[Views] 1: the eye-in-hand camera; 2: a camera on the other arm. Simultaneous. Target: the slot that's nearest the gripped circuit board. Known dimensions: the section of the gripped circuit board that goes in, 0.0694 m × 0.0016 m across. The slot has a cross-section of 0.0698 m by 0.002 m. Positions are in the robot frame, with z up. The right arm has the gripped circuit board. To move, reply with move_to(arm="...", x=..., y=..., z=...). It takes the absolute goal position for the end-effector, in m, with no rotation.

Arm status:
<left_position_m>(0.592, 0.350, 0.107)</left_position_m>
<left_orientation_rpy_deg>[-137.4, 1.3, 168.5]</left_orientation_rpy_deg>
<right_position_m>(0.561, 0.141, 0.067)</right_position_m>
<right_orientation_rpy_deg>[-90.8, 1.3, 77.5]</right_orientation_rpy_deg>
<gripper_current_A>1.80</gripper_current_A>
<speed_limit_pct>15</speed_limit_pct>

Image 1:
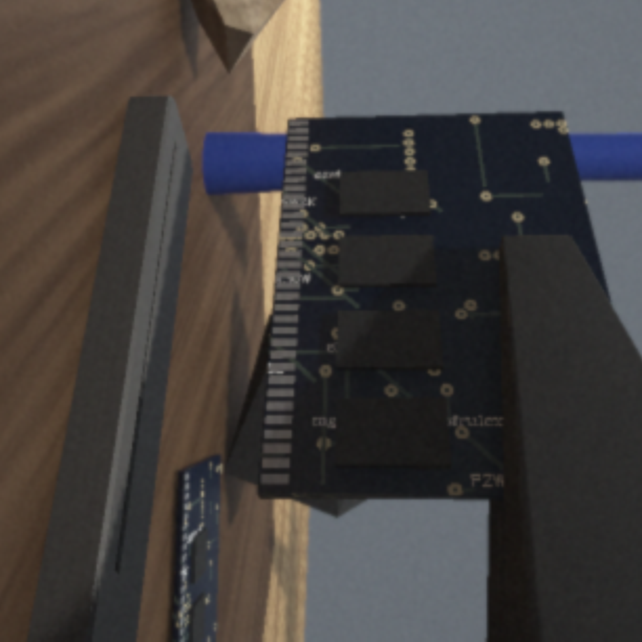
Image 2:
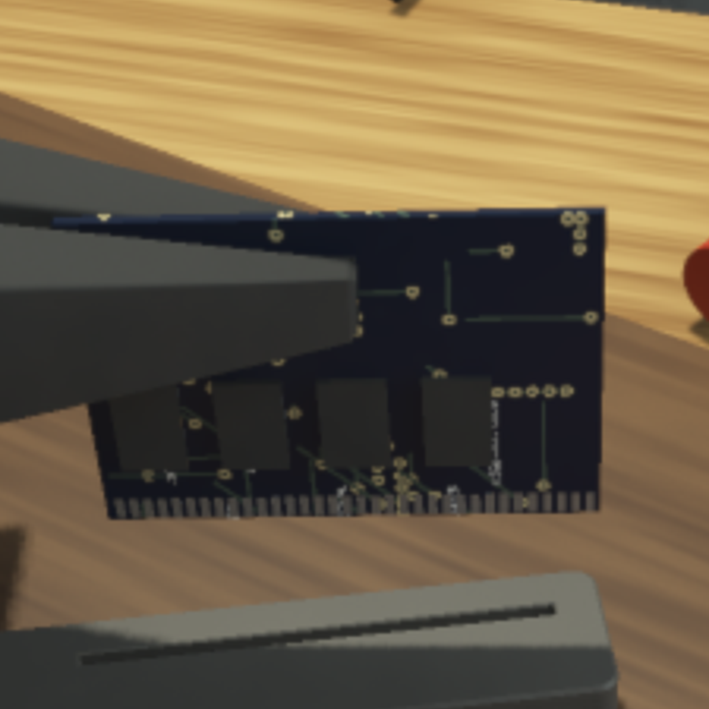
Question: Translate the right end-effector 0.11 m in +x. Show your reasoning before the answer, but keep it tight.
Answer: Now at (0.561, 0.141, 0.067)
Move by (0.110, 0.000, 0.000)
x: 0.561 + 0.110 = 0.671
y: 0.141 + 0.000 = 0.141
z: 0.067 + 0.000 = 0.067
Answer: move_to(arm="right", x=0.671, y=0.141, z=0.067)
